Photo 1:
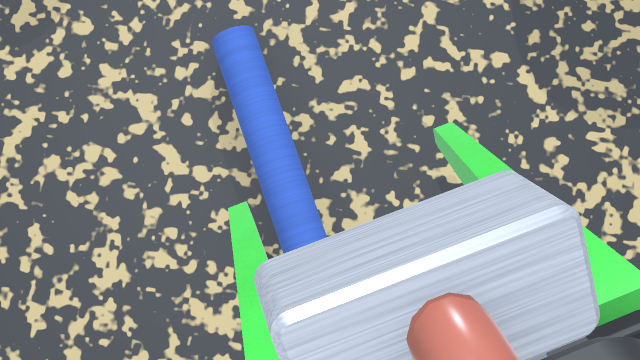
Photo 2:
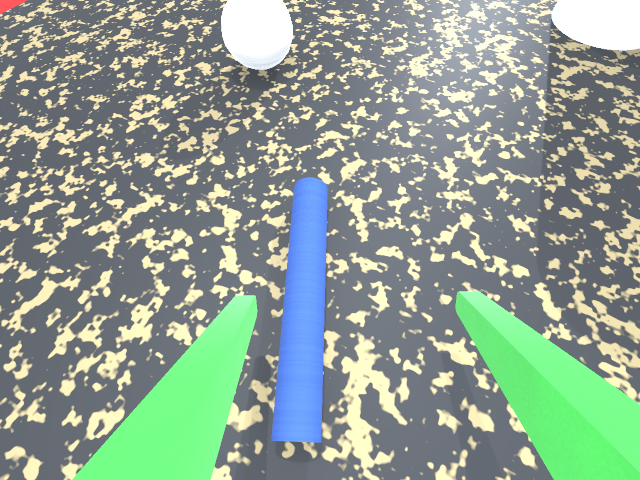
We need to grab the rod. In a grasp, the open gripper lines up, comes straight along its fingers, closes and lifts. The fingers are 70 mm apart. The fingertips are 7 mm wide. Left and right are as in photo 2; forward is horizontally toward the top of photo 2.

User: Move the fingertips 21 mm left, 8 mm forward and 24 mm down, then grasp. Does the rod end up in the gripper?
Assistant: Yes

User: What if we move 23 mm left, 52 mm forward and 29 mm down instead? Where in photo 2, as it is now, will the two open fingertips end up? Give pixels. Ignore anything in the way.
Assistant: (230, 226) and (369, 222)

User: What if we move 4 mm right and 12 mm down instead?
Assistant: (272, 315) and (455, 311)

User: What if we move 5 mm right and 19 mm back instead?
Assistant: (266, 359) and (484, 356)

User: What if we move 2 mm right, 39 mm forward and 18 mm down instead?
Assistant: (277, 236) and (431, 232)

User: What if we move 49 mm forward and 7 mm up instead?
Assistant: (264, 182) and (437, 178)

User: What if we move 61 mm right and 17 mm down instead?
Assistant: (418, 317) and (599, 314)
